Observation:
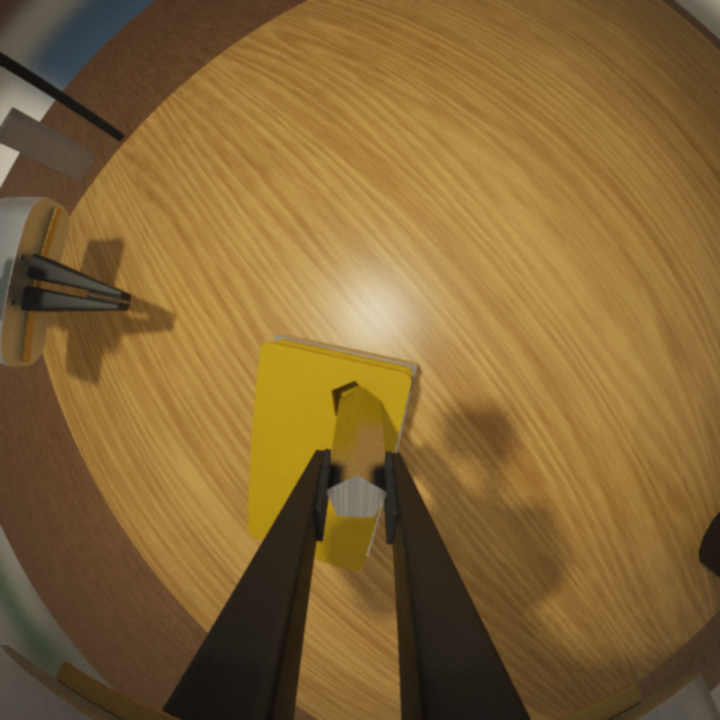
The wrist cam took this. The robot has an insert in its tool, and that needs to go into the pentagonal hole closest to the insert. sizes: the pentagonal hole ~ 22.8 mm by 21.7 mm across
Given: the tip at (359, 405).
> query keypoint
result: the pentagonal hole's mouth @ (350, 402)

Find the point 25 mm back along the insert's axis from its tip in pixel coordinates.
(358, 432)

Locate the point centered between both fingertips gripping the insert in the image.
(357, 465)

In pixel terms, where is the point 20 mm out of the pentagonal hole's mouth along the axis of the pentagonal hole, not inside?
(341, 414)

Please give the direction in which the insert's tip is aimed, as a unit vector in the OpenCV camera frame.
[0.02, -0.34, 0.94]

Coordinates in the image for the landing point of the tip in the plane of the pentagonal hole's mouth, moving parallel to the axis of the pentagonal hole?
(361, 403)

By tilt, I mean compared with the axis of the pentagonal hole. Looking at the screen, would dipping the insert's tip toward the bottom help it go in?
Yes

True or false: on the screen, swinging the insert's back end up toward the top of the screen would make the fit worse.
False

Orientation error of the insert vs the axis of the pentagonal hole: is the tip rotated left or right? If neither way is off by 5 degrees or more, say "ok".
Left

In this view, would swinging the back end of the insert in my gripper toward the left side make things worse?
No

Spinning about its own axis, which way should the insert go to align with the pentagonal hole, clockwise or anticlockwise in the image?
It should go clockwise.

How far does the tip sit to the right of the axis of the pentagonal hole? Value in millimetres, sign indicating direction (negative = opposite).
+5

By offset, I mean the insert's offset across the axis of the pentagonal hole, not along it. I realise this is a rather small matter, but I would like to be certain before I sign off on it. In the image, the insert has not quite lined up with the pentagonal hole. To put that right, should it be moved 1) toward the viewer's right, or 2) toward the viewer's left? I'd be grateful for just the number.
2
